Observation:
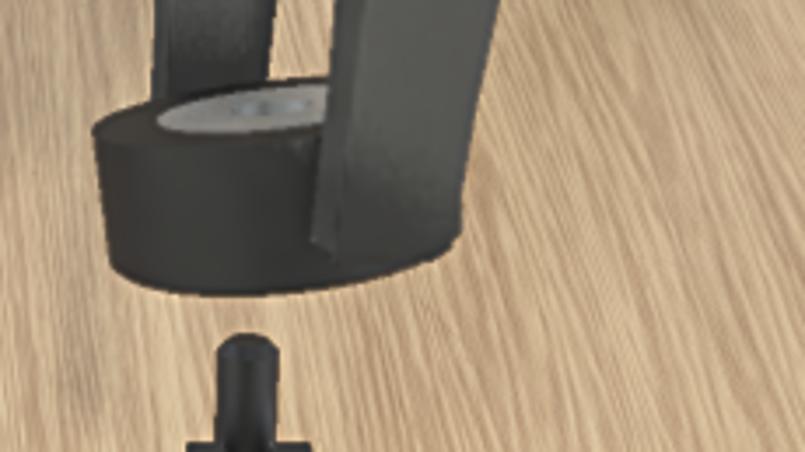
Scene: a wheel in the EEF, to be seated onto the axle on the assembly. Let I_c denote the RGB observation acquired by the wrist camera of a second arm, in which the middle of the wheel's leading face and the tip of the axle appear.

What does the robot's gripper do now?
Tilt the wheel's rear end 7.6° right, pivoting on its leading end. Move the wheel 0.4 cm left and 0.8 cm away from the camera. Then push it straight on.

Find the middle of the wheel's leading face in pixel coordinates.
[286, 244]

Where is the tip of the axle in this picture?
[248, 339]

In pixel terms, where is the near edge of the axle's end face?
[248, 346]

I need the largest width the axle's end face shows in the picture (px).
42 px

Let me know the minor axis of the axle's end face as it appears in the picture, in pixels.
14 px

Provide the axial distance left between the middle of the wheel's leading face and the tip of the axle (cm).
1.3 cm

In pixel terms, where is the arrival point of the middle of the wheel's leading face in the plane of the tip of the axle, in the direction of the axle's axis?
[281, 364]

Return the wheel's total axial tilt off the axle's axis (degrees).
7.6°
